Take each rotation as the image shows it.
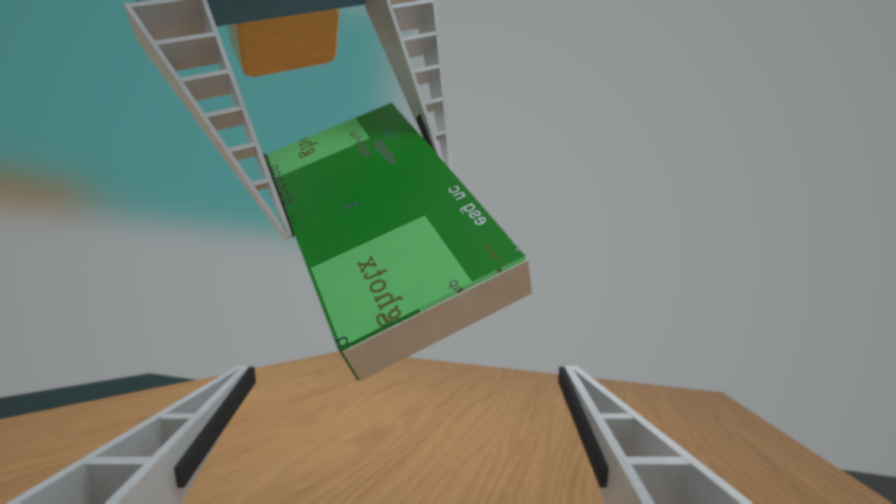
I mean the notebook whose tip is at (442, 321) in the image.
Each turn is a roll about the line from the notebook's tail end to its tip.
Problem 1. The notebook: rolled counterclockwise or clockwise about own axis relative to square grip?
Counterclockwise
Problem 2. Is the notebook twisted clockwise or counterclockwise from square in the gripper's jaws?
Counterclockwise
